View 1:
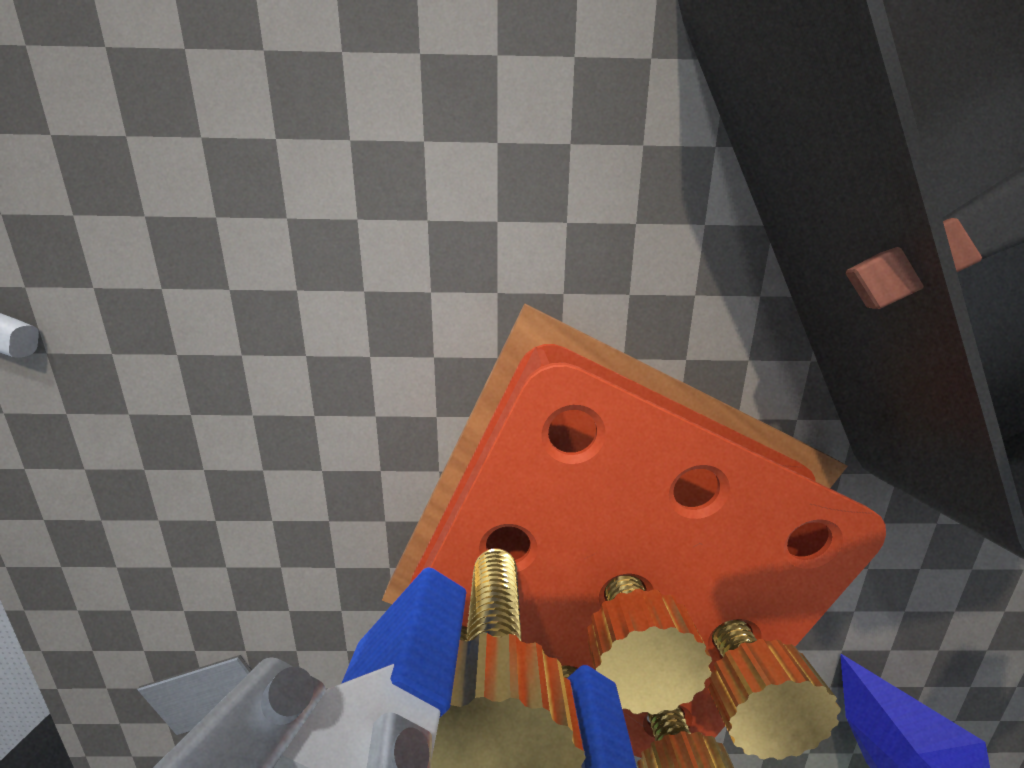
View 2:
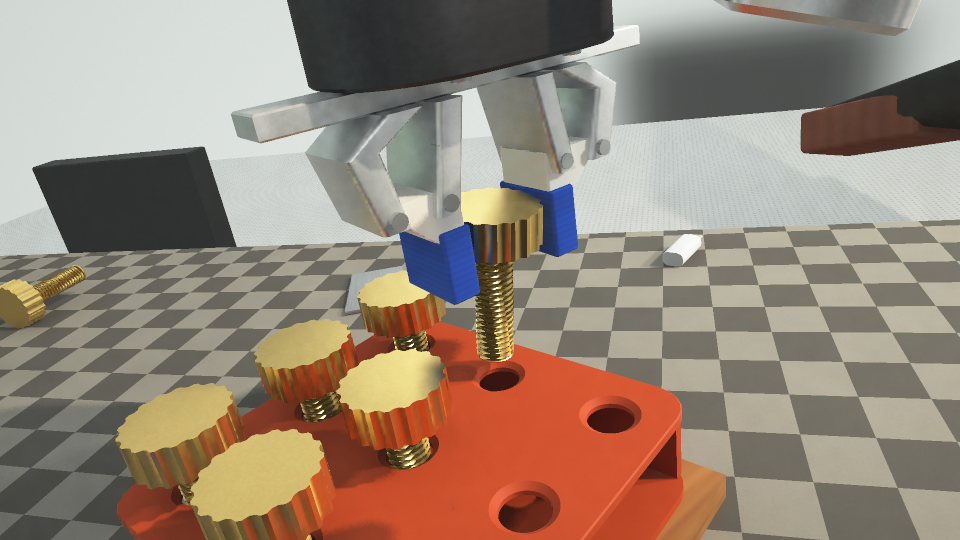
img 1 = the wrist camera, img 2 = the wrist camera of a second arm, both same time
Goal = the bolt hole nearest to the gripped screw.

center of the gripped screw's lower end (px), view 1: (495, 567)
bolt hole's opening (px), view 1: (508, 549)
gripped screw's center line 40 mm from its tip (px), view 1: (492, 711)
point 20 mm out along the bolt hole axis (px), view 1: (507, 606)
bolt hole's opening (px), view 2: (498, 375)
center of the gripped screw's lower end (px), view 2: (495, 353)
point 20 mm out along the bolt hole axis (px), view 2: (489, 320)
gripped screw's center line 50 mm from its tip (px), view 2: (491, 205)
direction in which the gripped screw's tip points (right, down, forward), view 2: [0.03, 0.89, 0.46]
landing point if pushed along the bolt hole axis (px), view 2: (498, 369)
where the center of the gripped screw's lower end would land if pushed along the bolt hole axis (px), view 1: (496, 551)
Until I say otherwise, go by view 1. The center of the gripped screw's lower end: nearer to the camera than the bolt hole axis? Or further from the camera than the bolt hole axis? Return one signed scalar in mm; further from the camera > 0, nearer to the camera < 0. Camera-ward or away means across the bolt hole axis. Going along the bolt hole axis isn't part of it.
1
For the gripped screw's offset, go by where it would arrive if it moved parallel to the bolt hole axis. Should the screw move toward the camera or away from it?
toward
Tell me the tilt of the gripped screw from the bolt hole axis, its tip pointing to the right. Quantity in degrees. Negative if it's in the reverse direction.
-1
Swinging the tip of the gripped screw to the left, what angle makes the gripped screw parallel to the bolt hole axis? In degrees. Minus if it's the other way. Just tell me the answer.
-1
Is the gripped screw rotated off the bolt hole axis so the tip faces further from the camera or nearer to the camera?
further
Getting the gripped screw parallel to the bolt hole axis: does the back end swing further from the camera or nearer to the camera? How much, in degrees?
further, 7 degrees
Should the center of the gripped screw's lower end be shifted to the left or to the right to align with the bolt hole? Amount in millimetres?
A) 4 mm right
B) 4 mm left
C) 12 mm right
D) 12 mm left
A
